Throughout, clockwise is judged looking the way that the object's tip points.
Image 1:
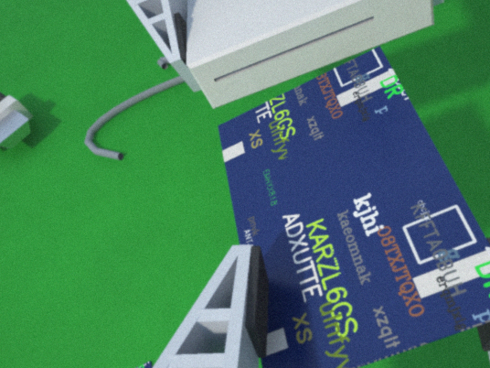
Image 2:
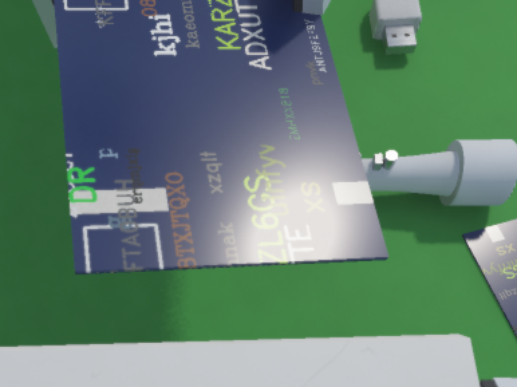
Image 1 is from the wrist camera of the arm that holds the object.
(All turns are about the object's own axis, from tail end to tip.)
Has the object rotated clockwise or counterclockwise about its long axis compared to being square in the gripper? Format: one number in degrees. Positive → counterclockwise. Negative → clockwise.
18
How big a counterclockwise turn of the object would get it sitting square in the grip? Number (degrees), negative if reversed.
-18
